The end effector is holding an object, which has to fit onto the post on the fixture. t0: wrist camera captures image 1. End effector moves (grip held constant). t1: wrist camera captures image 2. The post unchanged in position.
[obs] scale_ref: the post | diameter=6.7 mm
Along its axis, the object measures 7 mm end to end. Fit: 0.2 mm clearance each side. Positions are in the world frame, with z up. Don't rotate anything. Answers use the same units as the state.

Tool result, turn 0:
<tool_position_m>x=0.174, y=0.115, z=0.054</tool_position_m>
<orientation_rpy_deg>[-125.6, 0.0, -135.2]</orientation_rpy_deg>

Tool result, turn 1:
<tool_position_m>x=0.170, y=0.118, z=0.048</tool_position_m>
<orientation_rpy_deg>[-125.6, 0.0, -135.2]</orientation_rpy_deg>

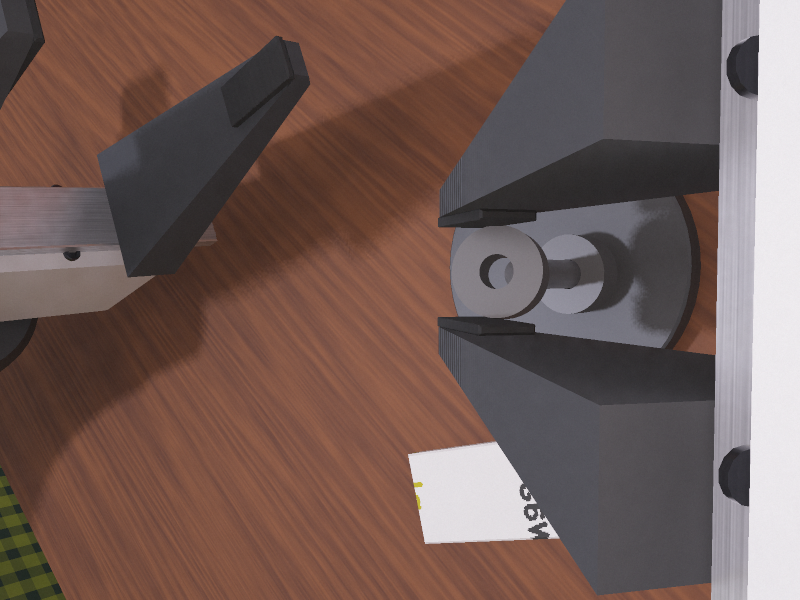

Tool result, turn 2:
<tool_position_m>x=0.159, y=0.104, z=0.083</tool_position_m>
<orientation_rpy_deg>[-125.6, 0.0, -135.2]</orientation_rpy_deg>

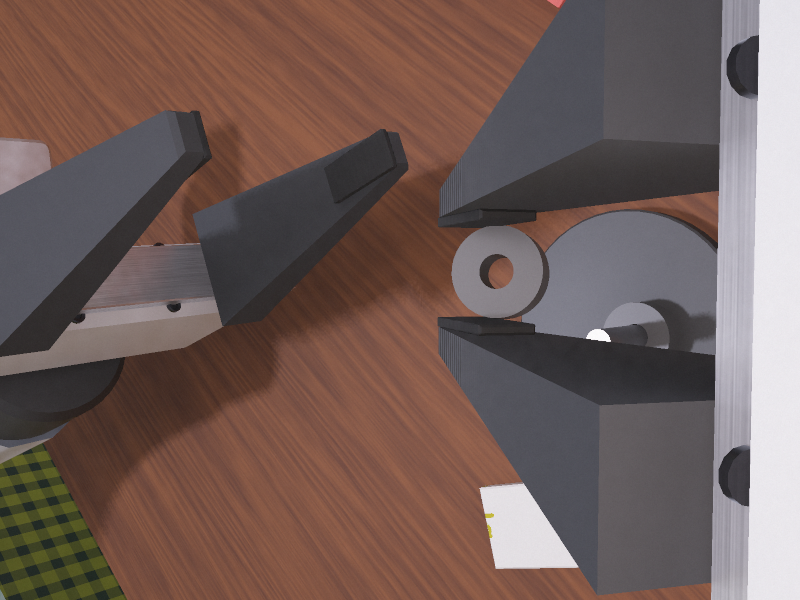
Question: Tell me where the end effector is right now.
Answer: x=0.159, y=0.104, z=0.083
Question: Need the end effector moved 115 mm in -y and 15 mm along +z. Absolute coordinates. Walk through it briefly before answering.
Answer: Now at x=0.159, y=0.104, z=0.083
Move by x=0.000, y=-0.115, z=0.015
x: 0.159 + 0.000 = 0.159
y: 0.104 - 0.115 = -0.011
z: 0.083 + 0.015 = 0.098
=> x=0.159, y=-0.011, z=0.098
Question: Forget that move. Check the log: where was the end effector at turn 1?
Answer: x=0.170, y=0.118, z=0.048
